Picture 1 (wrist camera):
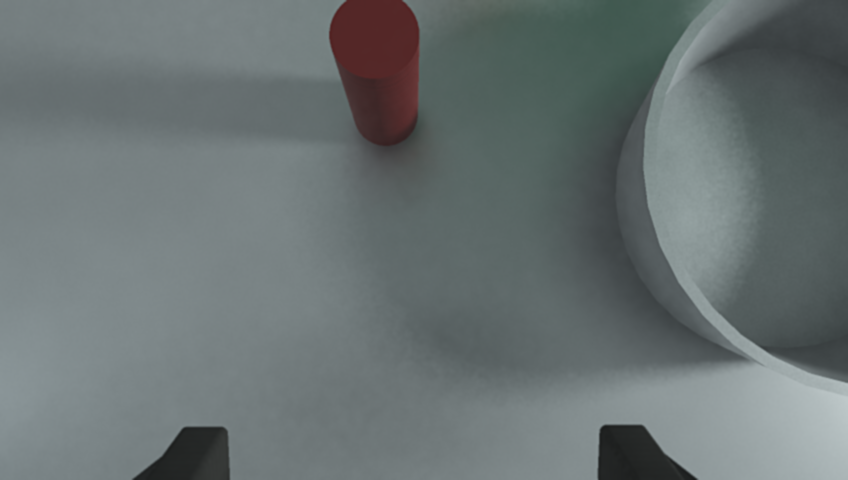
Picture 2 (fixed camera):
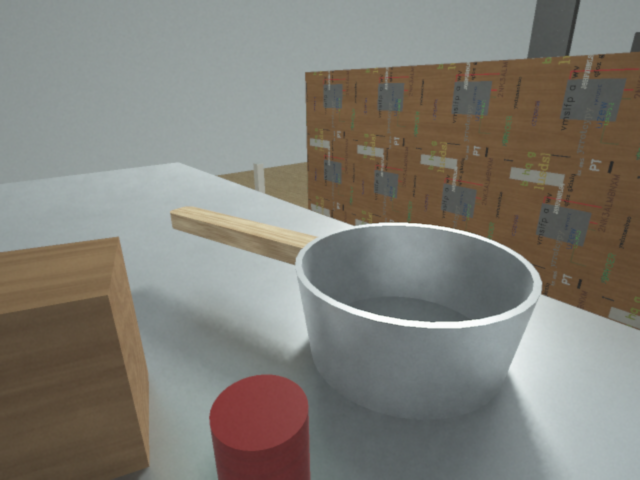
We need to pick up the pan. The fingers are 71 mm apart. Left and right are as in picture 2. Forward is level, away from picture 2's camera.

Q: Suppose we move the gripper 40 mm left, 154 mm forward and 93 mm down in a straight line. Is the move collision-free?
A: No
